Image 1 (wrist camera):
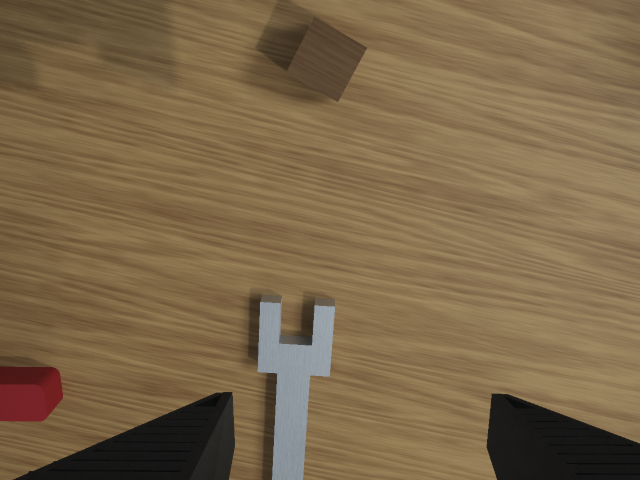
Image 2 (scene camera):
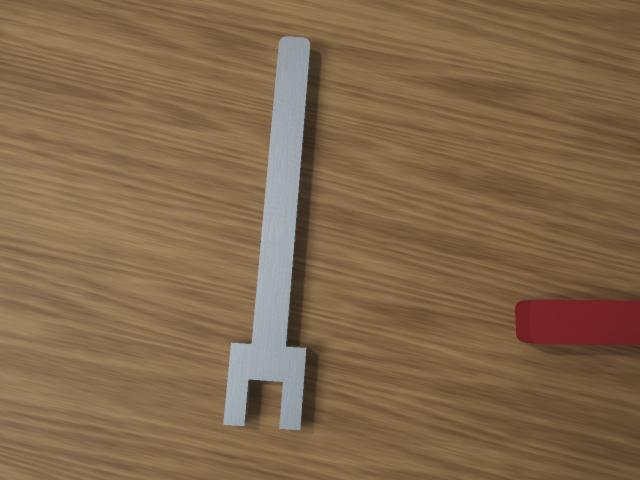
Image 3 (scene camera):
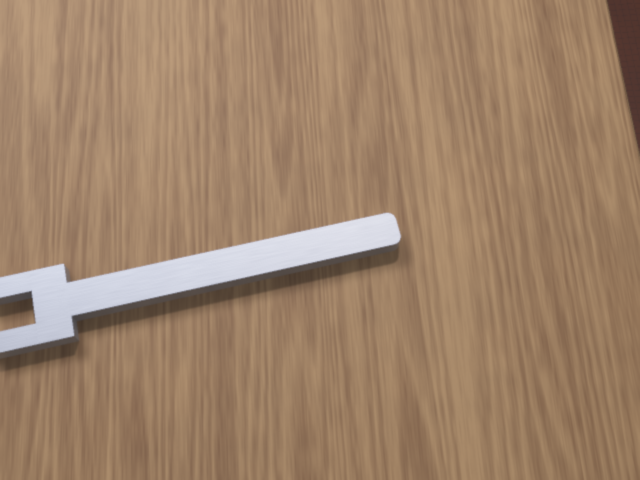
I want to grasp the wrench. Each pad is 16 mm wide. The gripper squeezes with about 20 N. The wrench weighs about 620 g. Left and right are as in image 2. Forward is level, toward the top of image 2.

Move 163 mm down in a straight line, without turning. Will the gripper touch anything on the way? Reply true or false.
false
